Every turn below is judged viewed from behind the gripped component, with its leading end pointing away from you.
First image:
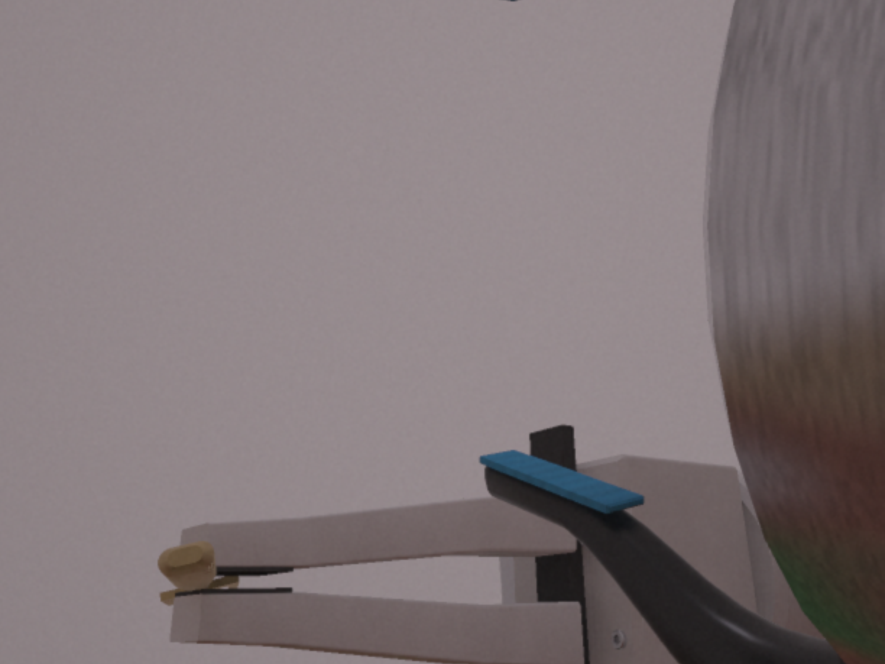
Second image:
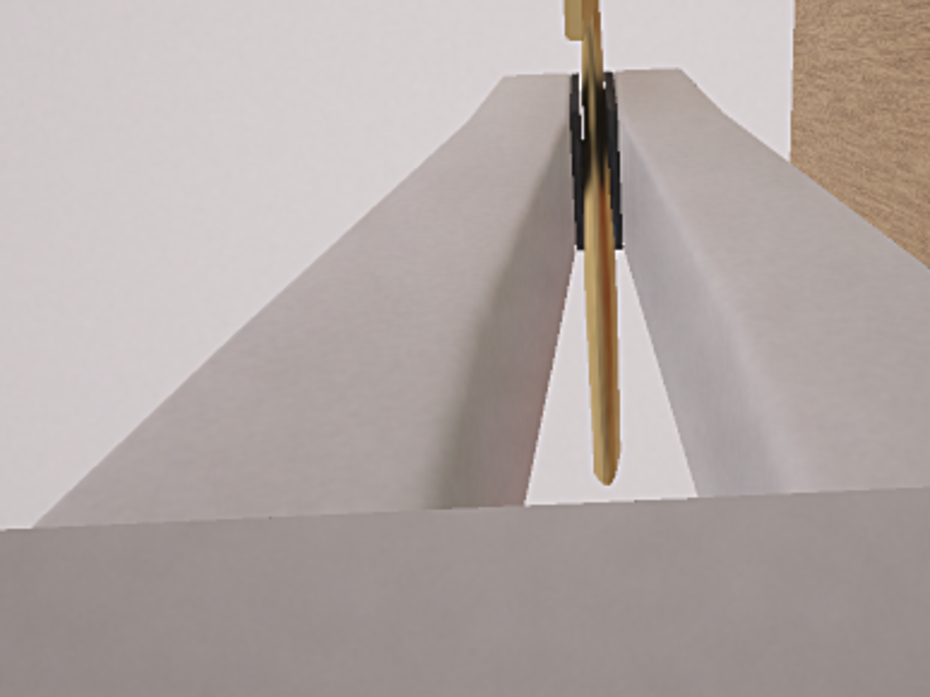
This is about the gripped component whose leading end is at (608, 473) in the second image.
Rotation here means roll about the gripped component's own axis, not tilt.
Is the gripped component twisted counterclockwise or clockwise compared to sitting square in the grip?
clockwise

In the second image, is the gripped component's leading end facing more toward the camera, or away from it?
away
